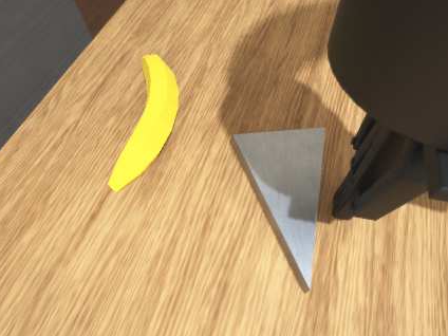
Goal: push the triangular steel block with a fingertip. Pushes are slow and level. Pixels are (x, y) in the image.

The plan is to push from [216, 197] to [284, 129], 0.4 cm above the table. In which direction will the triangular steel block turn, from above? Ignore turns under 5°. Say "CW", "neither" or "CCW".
CW
